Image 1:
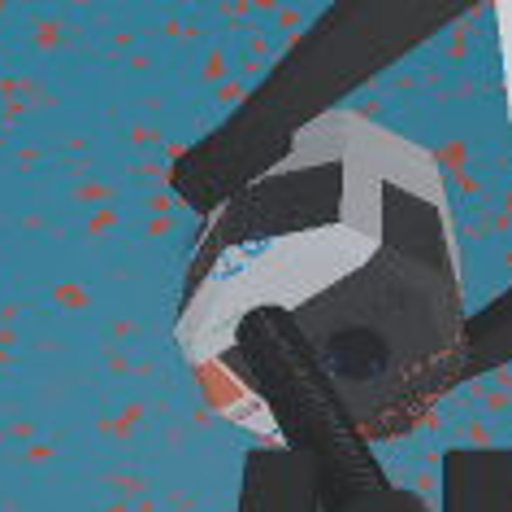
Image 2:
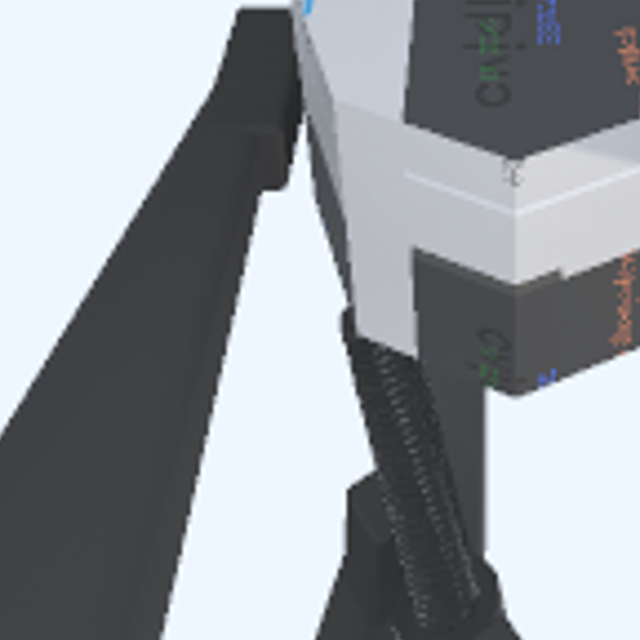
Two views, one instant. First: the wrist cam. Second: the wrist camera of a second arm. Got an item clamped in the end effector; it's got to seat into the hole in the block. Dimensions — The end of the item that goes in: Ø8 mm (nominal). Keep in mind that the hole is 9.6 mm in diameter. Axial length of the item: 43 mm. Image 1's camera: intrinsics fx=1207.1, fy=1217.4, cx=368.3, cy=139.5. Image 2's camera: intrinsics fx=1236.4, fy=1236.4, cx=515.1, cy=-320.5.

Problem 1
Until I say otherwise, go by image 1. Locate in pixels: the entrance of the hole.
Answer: [356, 353]

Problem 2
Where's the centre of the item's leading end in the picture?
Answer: [263, 328]

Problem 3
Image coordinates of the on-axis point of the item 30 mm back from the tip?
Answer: [350, 489]

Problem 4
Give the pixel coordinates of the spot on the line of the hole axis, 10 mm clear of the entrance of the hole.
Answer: [355, 403]

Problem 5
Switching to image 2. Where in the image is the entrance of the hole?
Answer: [539, 250]

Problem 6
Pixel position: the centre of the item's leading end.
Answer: [373, 311]

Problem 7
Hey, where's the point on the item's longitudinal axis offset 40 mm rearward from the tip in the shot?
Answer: [451, 621]

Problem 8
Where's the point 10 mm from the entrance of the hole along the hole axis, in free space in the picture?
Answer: [538, 310]

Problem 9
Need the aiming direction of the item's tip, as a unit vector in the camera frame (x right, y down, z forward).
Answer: [-0.20, -0.96, -0.17]

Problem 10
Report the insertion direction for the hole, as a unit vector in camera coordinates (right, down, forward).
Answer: [0.00, -0.87, -0.49]

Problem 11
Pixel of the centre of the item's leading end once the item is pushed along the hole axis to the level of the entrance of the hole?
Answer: [367, 242]

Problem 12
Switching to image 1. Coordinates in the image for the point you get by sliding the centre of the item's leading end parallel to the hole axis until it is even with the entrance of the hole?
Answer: [270, 274]

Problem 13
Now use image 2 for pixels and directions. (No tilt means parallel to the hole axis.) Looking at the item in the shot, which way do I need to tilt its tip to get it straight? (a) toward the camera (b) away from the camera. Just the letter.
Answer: a

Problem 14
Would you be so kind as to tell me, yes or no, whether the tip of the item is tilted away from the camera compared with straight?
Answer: Yes

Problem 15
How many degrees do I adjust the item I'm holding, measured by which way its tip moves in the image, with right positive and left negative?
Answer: 10°

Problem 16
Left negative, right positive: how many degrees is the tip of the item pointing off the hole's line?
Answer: -10°

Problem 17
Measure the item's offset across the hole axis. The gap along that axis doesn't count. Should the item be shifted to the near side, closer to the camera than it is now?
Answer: Yes

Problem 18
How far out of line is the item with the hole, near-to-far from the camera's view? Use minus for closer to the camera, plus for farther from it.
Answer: +2 mm

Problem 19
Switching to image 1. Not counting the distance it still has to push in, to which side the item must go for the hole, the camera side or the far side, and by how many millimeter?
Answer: To the far side, 13 mm.

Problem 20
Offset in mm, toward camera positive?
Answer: 13 mm

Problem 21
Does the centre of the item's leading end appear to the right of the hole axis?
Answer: No

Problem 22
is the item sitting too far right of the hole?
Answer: no
